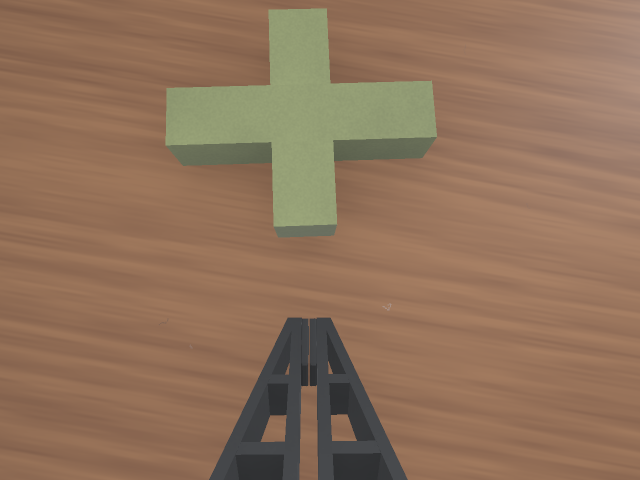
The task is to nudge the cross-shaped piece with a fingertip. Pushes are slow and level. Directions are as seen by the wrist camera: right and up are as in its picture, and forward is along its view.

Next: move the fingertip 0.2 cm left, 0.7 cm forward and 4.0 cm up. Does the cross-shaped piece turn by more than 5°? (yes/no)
no
